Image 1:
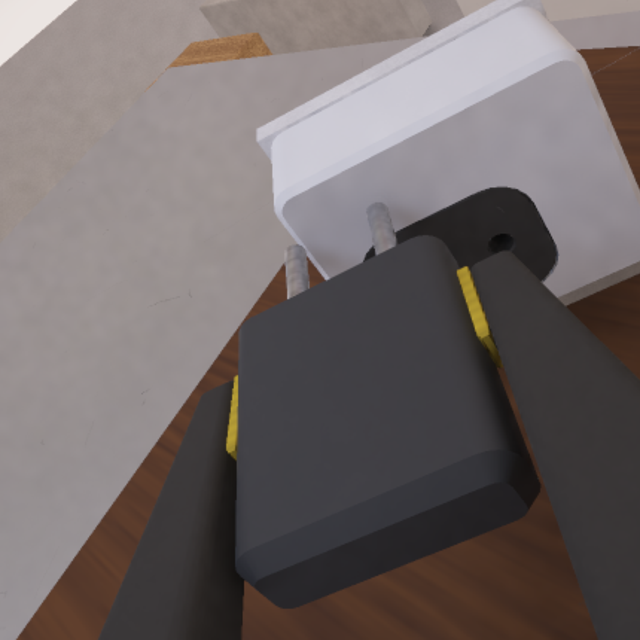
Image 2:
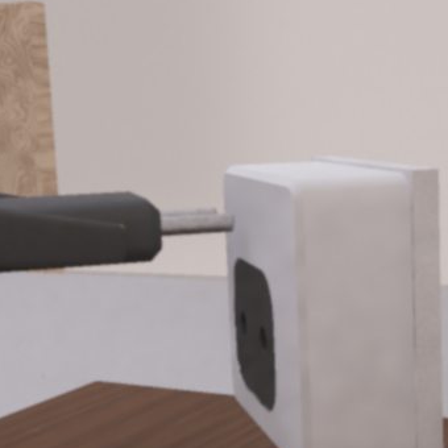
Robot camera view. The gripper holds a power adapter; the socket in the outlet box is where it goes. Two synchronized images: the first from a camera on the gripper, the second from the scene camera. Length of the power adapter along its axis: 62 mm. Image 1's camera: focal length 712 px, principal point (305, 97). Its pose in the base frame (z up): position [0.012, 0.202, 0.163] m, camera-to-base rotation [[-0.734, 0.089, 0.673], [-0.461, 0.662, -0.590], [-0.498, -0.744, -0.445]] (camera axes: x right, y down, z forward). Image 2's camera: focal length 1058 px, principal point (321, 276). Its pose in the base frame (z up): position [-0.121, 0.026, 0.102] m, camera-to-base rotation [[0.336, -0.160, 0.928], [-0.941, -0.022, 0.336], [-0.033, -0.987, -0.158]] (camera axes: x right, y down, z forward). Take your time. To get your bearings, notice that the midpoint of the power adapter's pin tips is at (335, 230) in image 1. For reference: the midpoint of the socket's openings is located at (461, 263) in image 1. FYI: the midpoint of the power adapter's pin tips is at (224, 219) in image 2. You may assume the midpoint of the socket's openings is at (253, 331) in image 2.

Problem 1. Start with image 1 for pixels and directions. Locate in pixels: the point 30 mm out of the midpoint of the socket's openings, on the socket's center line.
(505, 379)
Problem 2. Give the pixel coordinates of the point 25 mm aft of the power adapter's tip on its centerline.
(351, 324)
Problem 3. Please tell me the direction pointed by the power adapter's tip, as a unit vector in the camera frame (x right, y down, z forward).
[-0.07, -0.48, 0.88]
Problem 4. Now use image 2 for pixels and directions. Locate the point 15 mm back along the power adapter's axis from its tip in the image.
(161, 223)
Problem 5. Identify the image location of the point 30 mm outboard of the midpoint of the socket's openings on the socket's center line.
(118, 344)
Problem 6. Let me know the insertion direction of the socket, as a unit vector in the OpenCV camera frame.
[0.96, -0.08, 0.29]
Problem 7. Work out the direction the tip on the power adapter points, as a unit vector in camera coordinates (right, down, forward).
[0.96, -0.08, 0.29]
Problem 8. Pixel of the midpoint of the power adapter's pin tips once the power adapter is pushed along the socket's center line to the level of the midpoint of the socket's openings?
(231, 218)
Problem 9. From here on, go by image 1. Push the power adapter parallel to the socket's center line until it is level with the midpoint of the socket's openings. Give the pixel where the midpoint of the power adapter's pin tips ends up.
(334, 225)
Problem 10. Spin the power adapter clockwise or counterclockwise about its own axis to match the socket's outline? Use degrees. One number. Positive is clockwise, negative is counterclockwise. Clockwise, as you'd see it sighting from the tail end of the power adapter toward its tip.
+1
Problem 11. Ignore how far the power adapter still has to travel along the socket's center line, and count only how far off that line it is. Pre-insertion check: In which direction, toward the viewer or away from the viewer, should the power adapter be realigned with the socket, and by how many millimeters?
Away from the viewer, 18.9 mm
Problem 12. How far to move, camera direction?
18.9 mm away from the camera.
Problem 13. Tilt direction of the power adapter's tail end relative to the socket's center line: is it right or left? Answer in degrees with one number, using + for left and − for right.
0
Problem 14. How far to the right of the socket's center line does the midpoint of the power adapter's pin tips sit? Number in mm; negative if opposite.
-23.1
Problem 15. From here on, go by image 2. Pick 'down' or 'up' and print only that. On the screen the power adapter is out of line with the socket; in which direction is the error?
up
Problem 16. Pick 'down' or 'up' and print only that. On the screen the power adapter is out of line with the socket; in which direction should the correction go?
down
